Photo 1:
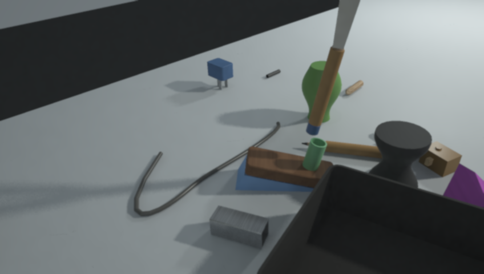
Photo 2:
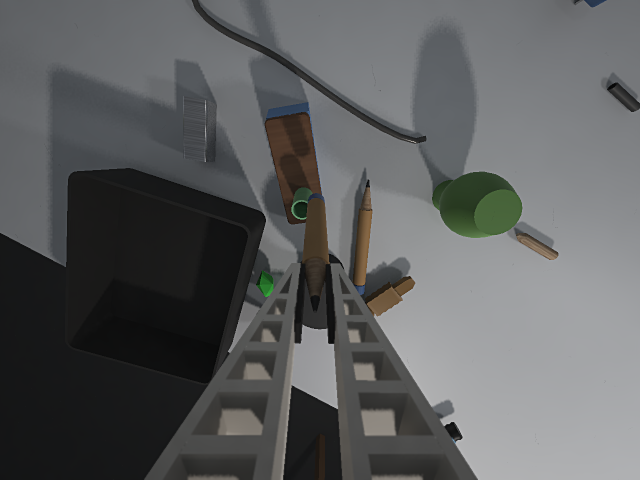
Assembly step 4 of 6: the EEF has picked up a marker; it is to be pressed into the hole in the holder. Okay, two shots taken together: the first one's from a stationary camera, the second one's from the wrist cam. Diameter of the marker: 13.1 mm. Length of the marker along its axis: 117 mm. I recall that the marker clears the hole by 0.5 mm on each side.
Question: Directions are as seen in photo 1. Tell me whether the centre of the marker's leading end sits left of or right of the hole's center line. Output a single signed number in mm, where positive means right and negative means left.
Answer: -9.7

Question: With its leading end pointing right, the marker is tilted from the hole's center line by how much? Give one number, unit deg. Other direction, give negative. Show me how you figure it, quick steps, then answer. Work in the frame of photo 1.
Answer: Leading end at (311, 132)
50 mm back along its center line: (325, 88)
If it were straight, that would be at (326, 89)
The difference has a component of 1.3 px left
At about 1.06 px/mm, that's 1.3 / 1.06 = 1.2 mm
Its tail end leans asin(1.2 / 50) = 1° that way, so its leading end points right
Final answer: 1

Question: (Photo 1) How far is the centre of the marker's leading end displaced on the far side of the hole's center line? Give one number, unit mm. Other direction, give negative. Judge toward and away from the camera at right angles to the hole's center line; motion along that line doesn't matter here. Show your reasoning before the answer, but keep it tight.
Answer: Photo 1: leading end at (311, 132), hole at (318, 142)
Photo 2: leading end at (316, 200), hole at (301, 209)
Let g be the gap along the axis, d the offset away from photo 1's camera, and s the offset to the right in photo 1
s ≈ -9.7 mm
In photo 1 it looks 7.1 mm out along the axis: 0.86 g + 0.51 d + 0.01 s = 7.1
In photo 2 it looks 10.1 mm across the axis (right is positive): 1.0 d + 0.05 s = 10.1
Solving: g = 2.1 mm, d = 10.6 mm
Final answer: 10.6

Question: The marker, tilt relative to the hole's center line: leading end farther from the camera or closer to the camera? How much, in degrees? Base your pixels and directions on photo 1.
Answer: 0°
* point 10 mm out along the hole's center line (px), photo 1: (321, 134)
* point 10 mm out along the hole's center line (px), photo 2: (301, 215)
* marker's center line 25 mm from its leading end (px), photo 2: (316, 213)
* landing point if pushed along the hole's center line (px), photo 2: (316, 199)
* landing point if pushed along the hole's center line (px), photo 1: (311, 134)

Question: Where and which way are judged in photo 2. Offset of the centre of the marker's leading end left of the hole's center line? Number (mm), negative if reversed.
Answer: -10.7

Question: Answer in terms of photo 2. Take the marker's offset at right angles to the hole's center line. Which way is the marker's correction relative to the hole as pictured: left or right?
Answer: Left
